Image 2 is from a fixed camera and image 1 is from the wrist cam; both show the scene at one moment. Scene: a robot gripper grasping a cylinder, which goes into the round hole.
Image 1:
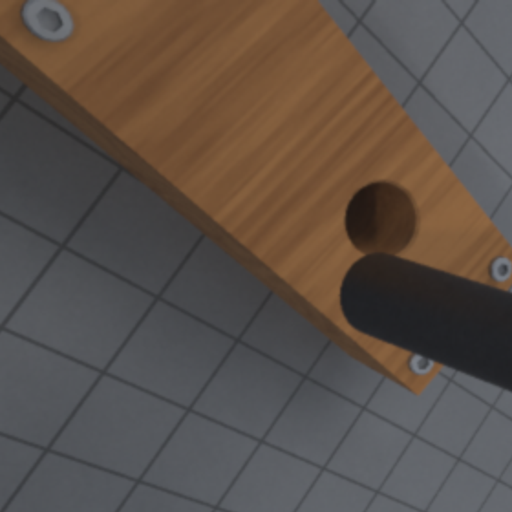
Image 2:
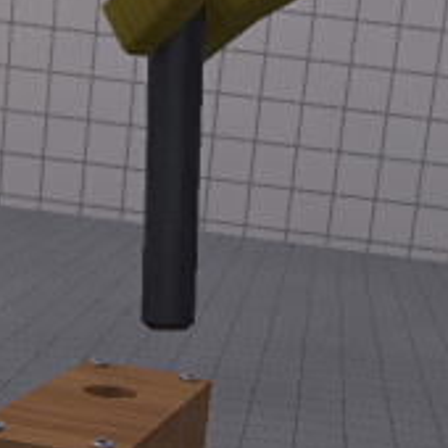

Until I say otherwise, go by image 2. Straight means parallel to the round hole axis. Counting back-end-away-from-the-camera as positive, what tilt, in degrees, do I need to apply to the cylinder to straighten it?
-4 degrees
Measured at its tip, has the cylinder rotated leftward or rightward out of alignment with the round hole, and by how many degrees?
Rightward, 4°
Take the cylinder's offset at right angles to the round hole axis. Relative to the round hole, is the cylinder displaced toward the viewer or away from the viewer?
Toward the viewer
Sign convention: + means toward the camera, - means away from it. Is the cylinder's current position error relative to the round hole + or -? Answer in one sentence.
The error is +.
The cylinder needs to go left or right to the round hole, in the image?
Left
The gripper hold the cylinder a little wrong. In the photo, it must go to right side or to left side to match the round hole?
Left side
